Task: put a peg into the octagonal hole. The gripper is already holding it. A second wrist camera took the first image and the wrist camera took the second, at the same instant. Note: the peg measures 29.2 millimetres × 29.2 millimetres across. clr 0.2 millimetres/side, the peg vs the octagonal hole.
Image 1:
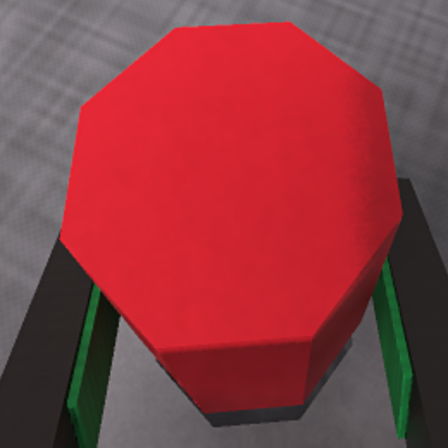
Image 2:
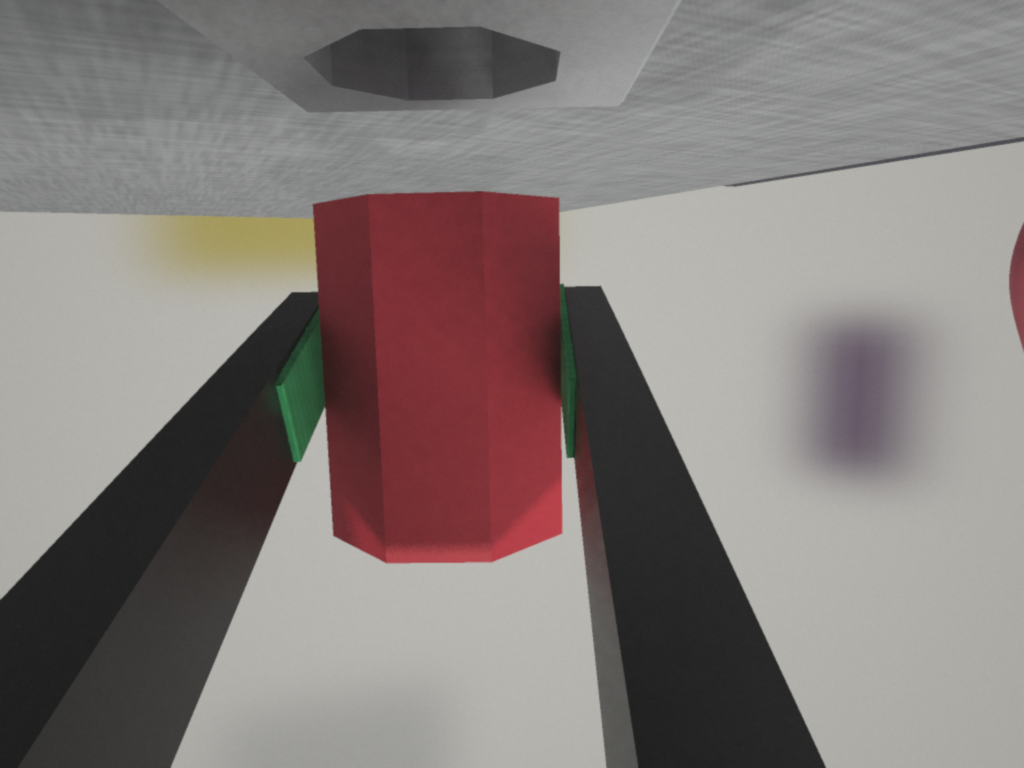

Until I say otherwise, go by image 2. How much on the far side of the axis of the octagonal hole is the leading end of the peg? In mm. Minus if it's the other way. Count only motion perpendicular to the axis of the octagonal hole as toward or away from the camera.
0
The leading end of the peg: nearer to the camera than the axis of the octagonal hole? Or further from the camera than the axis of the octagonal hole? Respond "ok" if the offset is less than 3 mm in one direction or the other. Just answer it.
ok
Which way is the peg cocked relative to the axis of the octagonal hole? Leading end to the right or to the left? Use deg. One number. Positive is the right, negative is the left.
0
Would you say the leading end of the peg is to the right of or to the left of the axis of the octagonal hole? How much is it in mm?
0 mm
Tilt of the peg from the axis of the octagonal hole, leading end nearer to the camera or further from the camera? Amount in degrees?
0 degrees
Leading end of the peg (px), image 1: (251, 280)
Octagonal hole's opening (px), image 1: (254, 307)
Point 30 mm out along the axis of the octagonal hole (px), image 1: (247, 248)
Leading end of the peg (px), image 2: (441, 205)
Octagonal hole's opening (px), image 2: (437, 70)
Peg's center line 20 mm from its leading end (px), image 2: (446, 362)
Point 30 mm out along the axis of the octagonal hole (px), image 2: (444, 313)
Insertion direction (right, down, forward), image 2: [-0.01, -0.99, -0.15]
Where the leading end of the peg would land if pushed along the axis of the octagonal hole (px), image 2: (437, 69)
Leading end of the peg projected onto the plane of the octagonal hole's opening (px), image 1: (254, 308)
